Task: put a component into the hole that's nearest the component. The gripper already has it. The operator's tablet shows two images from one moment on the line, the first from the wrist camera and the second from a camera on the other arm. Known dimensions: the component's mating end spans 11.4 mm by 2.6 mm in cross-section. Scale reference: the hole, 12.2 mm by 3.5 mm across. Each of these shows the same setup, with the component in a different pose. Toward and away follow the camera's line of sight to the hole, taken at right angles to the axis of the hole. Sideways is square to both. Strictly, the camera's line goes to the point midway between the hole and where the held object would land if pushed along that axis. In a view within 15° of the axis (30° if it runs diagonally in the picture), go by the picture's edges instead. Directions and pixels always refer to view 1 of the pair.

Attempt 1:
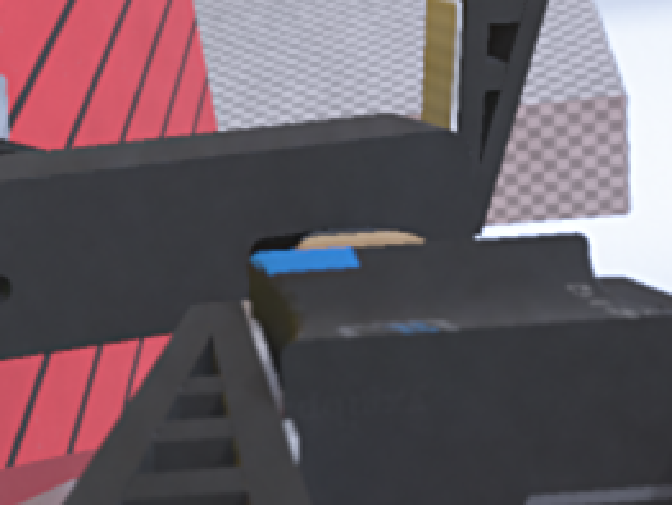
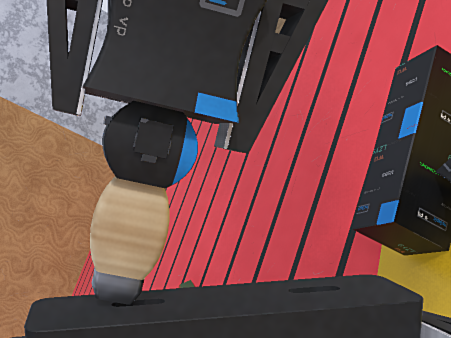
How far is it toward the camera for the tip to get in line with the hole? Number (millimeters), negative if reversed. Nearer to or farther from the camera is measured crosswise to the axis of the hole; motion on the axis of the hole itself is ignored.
4.1
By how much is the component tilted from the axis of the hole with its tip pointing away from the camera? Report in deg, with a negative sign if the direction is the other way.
13
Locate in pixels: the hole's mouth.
(297, 247)
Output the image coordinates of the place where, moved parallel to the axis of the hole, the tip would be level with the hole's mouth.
(338, 234)

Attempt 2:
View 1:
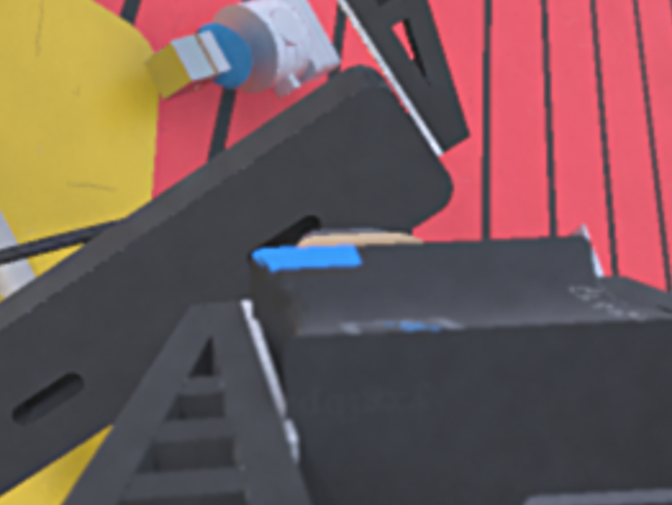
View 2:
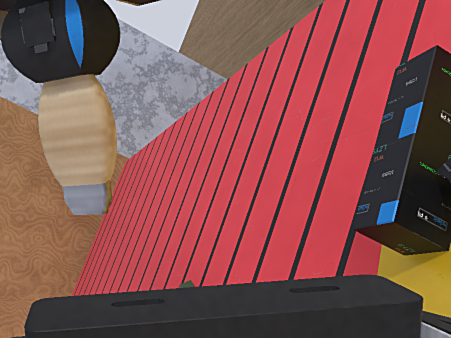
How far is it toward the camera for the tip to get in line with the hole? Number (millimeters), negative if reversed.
-6.5
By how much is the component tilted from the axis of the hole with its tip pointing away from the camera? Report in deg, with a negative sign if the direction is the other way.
3
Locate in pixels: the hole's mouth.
(284, 244)
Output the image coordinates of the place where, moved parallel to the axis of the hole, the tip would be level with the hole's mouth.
(326, 187)
